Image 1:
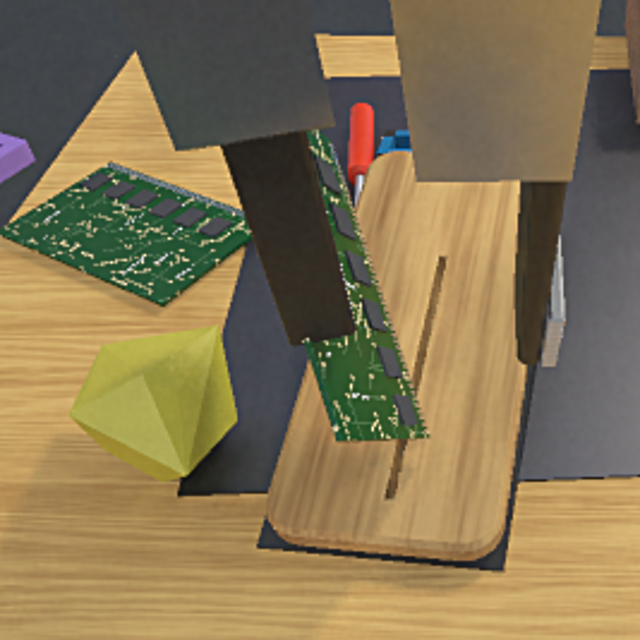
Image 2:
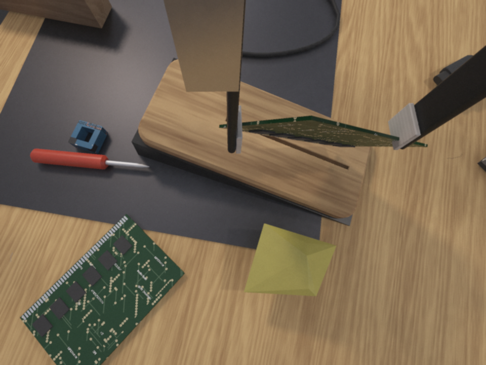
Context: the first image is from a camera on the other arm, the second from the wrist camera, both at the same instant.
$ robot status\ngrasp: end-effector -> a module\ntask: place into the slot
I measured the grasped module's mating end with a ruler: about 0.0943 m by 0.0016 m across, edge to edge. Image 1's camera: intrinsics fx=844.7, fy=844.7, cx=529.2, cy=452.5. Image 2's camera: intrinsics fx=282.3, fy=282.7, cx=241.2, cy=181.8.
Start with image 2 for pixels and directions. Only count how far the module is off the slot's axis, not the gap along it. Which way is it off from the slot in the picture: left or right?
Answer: Left
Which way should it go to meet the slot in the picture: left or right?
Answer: Right
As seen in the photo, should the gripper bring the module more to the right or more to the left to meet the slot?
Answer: It should bring it more to the right.
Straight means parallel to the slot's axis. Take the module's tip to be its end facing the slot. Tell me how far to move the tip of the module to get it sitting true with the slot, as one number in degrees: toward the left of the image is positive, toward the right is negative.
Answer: -28°
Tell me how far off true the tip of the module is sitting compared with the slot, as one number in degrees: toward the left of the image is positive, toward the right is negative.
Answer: 28°
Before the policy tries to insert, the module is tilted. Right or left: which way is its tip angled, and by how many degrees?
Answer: Left, 28 degrees
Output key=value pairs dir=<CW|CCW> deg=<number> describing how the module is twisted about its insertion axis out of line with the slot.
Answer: dir=CCW deg=22
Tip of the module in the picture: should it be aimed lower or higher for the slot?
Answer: lower
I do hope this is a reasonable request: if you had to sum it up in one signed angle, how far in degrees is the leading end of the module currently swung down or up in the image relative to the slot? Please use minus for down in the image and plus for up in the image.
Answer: +17°
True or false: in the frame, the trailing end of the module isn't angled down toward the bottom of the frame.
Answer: False
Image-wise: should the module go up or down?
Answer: Up
